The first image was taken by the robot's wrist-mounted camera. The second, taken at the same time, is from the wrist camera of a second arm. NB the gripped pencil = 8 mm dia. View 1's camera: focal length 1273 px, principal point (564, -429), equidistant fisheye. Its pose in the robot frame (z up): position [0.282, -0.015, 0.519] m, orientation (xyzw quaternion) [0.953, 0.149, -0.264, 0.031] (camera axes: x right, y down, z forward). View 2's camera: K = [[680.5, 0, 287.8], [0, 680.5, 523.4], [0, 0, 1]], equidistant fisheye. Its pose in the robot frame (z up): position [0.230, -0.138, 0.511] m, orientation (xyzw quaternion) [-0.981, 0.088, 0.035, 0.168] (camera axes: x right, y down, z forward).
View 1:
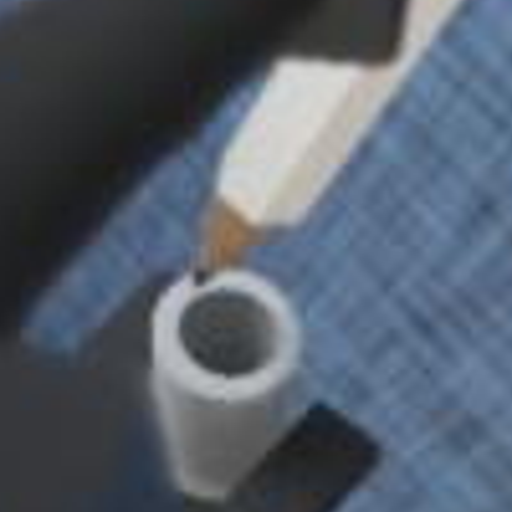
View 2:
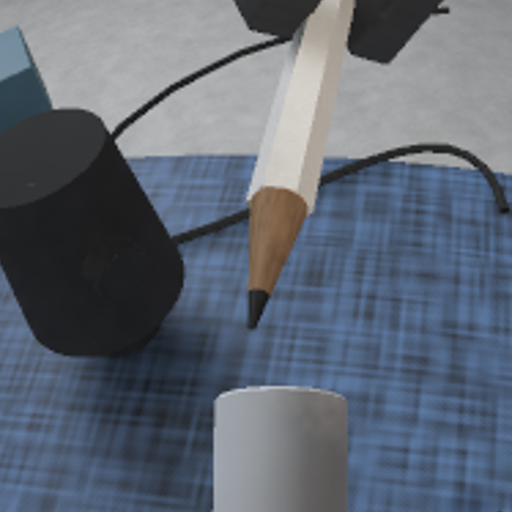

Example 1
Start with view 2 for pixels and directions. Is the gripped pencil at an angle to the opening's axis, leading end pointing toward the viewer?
yes

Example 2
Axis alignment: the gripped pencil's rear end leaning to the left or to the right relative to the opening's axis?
right

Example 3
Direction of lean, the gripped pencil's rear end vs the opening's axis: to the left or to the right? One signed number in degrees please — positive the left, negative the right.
-9

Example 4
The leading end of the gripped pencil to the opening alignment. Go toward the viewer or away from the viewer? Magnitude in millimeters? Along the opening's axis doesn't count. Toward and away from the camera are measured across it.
1.3 mm away
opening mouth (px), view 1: (228, 332)
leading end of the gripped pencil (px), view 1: (195, 286)
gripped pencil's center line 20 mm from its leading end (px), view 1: (274, 169)
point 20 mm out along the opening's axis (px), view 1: (241, 234)
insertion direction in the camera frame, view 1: [-0.25, 0.84, 0.48]
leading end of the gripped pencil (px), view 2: (251, 328)
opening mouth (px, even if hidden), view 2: (281, 399)
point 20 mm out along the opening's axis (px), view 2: (283, 227)
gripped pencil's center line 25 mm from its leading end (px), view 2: (289, 162)
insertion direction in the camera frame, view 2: [-0.01, 1.00, -0.02]
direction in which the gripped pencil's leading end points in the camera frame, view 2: [-0.16, 0.95, -0.25]
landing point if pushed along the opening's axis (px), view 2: (250, 396)
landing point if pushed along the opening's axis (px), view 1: (193, 319)

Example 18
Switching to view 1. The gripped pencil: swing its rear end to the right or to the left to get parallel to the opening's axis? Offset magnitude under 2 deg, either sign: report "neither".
left

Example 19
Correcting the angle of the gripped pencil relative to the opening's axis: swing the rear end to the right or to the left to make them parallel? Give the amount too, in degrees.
15 deg left
